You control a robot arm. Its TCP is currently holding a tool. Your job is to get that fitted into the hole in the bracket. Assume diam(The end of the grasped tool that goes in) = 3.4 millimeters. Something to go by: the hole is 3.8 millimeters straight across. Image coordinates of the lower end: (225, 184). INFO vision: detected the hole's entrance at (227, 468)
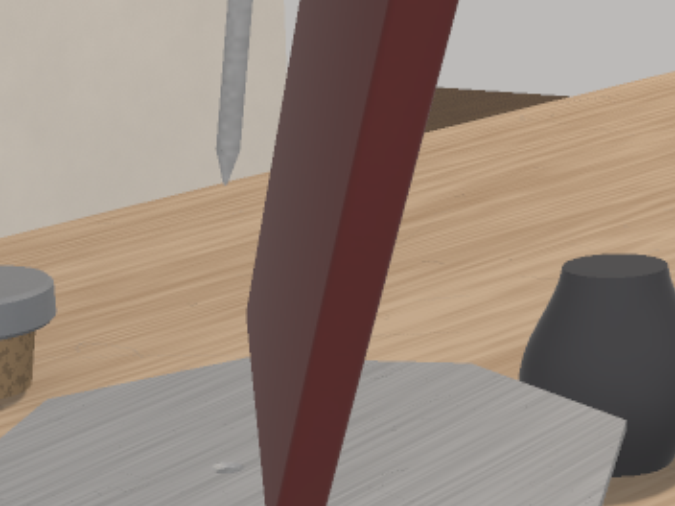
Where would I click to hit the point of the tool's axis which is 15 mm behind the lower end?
(233, 79)
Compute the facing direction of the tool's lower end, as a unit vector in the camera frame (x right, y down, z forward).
[-0.02, 0.90, 0.43]
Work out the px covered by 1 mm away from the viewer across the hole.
2.2
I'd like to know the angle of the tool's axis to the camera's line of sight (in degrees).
74
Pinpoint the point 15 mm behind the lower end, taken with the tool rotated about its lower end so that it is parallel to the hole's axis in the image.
(219, 77)
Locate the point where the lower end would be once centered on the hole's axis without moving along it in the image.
(212, 182)
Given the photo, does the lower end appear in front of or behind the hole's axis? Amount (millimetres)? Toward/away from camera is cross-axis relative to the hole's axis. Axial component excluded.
2.5 mm in front
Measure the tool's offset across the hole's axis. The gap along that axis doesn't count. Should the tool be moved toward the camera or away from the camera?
away from the camera
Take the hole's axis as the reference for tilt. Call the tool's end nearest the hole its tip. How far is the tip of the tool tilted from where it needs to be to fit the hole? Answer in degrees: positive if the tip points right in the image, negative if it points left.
-7°
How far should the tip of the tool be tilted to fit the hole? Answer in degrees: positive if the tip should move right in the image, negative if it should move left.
+7°
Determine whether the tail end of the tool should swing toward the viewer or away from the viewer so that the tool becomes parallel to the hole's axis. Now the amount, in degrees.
5 degrees away
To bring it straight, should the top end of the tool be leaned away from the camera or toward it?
Lean it 5 degrees away from the camera.
